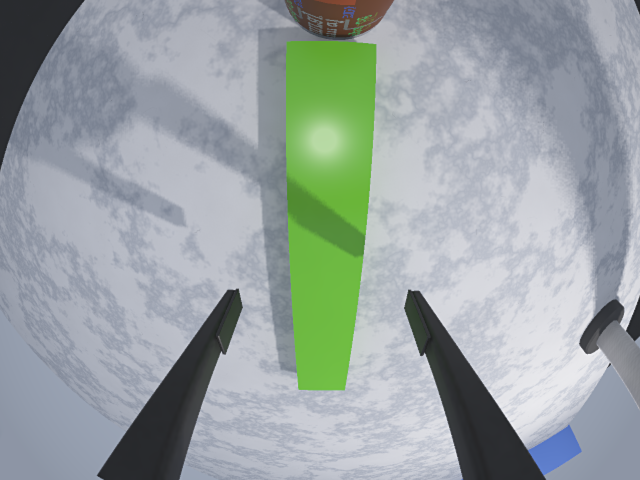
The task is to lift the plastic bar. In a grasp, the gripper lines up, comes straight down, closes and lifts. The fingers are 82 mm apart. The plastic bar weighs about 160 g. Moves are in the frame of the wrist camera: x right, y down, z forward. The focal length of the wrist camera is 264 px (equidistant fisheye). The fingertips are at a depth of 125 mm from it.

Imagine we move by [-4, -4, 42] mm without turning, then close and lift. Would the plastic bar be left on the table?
No.

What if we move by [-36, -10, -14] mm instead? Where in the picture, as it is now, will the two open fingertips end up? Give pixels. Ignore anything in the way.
[163, 279] and [335, 286]

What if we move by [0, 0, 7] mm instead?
[245, 295] and [401, 295]

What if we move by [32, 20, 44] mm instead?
[308, 314] and [427, 311]

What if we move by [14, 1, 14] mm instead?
[273, 295] and [420, 294]

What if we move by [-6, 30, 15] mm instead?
[240, 342] and [383, 344]

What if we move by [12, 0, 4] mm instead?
[266, 297] and [425, 296]

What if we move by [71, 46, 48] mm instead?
[364, 346] and [467, 337]
